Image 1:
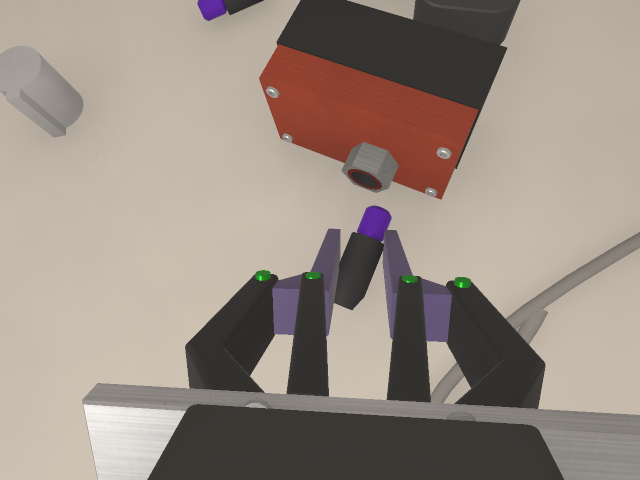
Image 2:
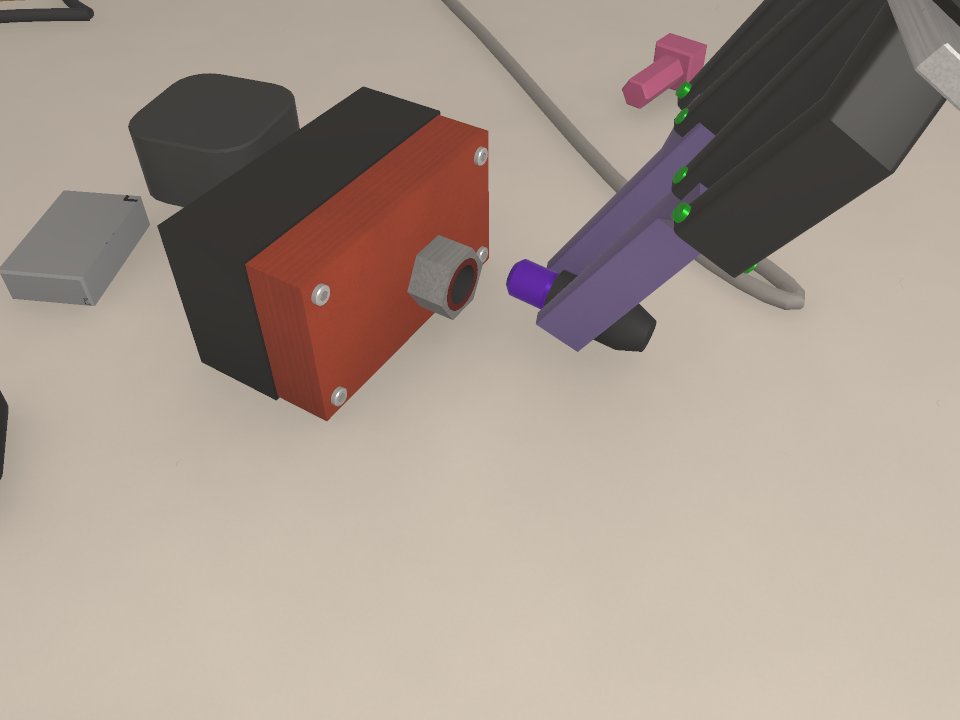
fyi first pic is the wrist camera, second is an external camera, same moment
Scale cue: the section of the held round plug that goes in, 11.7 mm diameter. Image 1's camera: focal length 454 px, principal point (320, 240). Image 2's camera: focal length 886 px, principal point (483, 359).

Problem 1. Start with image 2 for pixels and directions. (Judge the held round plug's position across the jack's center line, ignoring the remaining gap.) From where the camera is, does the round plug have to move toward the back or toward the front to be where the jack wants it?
front

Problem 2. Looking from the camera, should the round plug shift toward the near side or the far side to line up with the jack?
Near side

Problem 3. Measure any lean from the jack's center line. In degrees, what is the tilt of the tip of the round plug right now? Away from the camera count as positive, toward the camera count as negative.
-5°

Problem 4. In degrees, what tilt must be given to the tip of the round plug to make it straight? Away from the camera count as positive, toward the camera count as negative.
+5°

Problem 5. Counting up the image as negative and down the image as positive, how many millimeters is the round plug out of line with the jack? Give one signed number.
-8.1 mm

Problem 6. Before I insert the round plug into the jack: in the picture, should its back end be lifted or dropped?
Lifted
